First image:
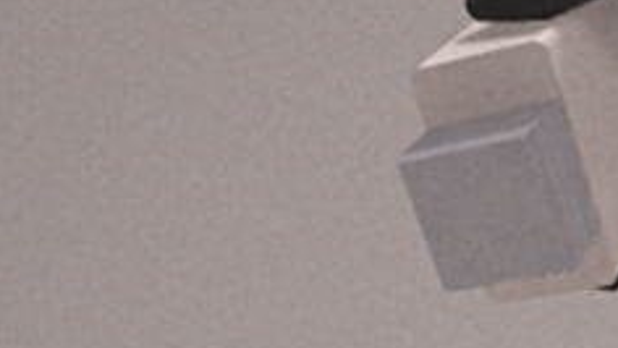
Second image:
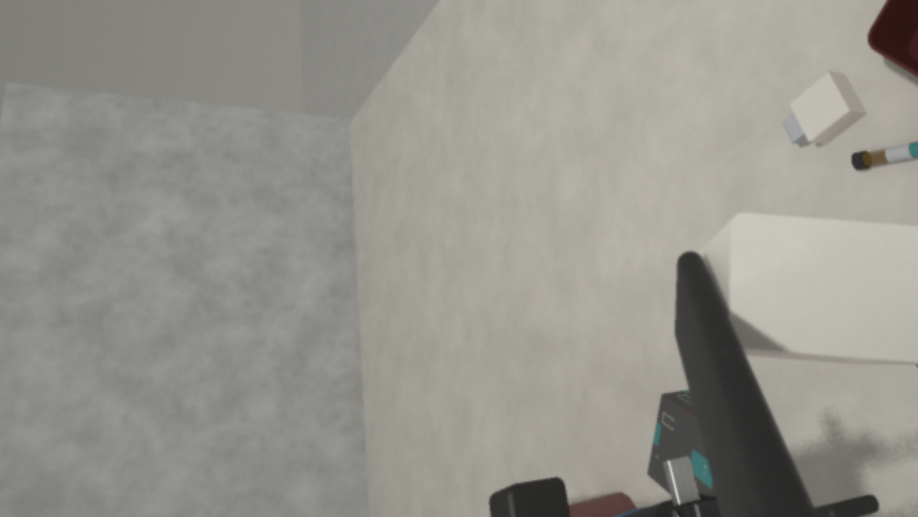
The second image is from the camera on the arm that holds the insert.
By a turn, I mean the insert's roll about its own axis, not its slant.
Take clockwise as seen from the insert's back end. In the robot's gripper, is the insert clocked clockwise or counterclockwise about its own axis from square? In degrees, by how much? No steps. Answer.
Clockwise, 4°
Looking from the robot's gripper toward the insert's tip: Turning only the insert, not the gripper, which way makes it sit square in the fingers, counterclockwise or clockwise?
Counterclockwise
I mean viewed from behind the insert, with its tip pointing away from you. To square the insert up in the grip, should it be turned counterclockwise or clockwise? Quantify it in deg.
Counterclockwise, 4°
